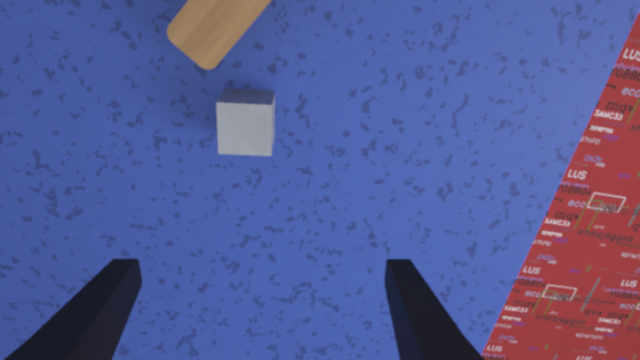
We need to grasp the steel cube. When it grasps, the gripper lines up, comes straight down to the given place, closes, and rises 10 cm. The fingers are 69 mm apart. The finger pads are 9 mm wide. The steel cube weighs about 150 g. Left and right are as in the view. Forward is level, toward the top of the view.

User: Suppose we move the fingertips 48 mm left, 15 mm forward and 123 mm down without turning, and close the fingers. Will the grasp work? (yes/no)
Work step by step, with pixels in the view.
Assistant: Open fingertips: (117, 99) and (254, 101)
Their height above the table: 12 mm
Way in: a finger hits the steel cube at (262, 116).
Answer: no
